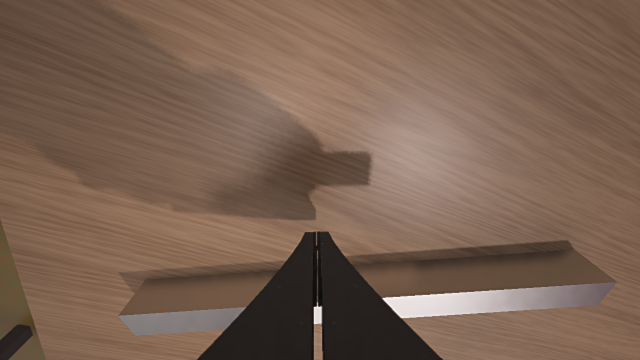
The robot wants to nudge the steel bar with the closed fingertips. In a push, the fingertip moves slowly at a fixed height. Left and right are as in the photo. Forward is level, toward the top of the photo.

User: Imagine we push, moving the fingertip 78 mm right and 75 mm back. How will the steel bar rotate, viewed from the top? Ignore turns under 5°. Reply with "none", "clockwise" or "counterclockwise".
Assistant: clockwise

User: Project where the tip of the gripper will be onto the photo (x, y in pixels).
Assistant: (443, 325)

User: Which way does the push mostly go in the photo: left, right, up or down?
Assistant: right

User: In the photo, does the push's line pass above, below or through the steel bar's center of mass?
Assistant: Above it

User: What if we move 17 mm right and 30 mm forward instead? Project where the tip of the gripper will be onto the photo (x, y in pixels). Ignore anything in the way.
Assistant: (359, 178)

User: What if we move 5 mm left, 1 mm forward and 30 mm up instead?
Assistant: (303, 296)
